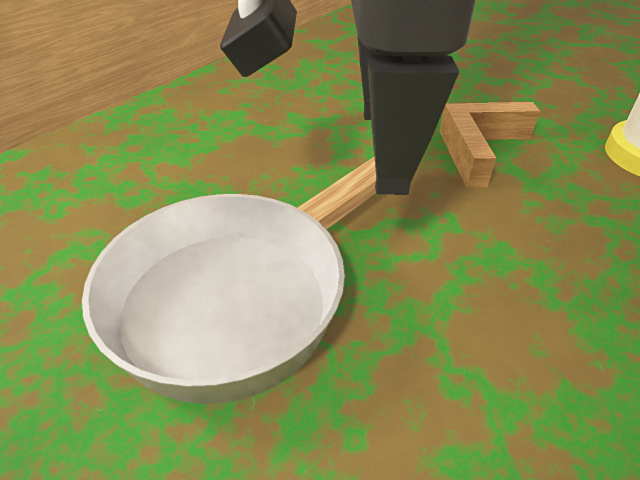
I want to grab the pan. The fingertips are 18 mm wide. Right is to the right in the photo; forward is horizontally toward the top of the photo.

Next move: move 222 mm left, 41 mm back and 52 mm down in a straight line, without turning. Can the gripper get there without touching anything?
No
